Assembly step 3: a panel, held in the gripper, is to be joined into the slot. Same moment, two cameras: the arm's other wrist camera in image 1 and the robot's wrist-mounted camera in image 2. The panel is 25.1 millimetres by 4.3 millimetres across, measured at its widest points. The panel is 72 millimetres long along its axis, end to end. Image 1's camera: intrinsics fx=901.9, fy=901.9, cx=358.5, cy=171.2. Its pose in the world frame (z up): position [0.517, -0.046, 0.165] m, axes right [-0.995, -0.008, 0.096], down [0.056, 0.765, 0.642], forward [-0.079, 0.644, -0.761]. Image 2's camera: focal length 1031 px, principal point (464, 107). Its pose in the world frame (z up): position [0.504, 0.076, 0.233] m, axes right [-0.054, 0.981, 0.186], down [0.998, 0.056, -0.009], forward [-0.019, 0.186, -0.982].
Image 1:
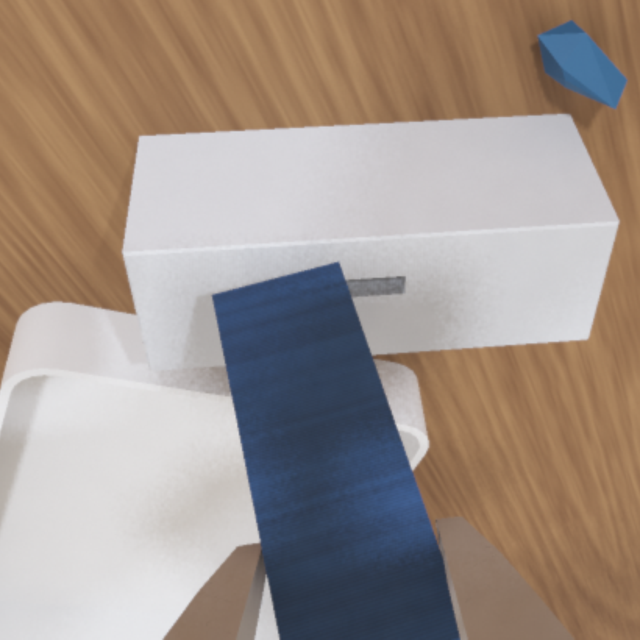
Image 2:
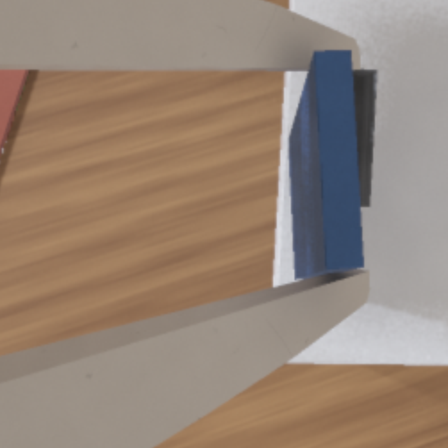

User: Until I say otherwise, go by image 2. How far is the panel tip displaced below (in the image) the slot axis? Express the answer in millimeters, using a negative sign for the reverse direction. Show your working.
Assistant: Leading end at (303, 208), slot at (359, 137)
Gap along the axis ≈ 6.9 mm
Pushed straight in, it lands at (302, 205)
Its miss has a component of 67.1 px down in the image
Scale that way ≈ 5.3 px/mm
Offset = 67.1 / 5.3 = 12.7 mm
Answer: +12.7
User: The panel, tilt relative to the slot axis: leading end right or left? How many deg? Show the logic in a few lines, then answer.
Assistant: Leading end at (303, 208)
50 mm back along its center line: (324, 178)
If it were straight, that would be at (315, 241)
The difference has a component of 8.7 px right
At about 7.53 px/mm, that's 8.7 / 7.53 = 1.2 mm
Its back end leans asin(1.2 / 50) = 1° that way, so its leading end points left
Answer: Left, 1°
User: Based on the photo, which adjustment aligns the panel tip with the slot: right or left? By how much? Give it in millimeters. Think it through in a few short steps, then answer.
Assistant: Leading end at (303, 208), slot at (359, 137)
Gap along the axis ≈ 6.9 mm
Pushed straight in, it lands at (302, 205)
Its miss has a component of 57.7 px left
Scale that way ≈ 5.33 px/mm
Offset = 57.7 / 5.33 = 10.8 mm
Answer: Right, 10.8 mm
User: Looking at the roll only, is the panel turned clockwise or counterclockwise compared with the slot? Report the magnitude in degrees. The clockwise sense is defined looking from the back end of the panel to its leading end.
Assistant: Counterclockwise, 6°
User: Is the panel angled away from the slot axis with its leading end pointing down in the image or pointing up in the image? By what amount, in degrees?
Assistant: Down, 10°
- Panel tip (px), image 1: (277, 284)
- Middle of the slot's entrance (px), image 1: (342, 289)
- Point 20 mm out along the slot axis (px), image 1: (351, 366)
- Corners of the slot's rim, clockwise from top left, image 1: (279, 284), (405, 276), (404, 293), (280, 302)
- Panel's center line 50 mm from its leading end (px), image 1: (341, 520)
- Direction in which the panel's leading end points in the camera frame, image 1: [-0.26, -0.63, 0.73]
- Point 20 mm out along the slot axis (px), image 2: (369, 140)
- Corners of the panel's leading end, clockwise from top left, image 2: (287, 140), (311, 139), (318, 278), (294, 279)
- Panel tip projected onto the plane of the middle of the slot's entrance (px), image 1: (276, 259)
